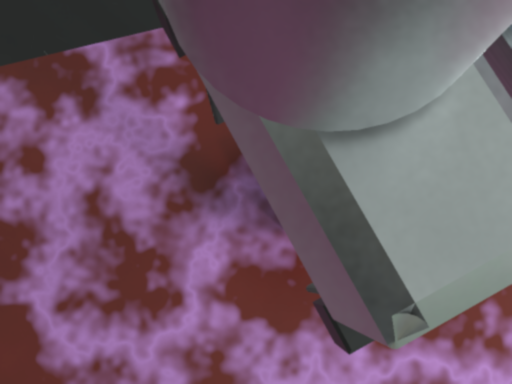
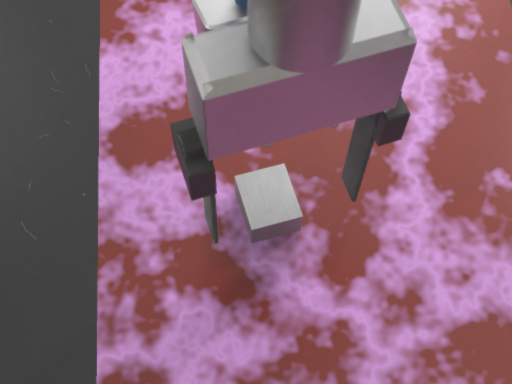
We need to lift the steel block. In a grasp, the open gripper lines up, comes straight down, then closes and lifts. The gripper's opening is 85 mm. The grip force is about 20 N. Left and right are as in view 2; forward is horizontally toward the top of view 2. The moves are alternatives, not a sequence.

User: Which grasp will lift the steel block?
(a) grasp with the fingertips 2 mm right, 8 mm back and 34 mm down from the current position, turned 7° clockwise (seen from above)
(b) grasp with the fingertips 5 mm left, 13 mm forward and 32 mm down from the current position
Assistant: (b)
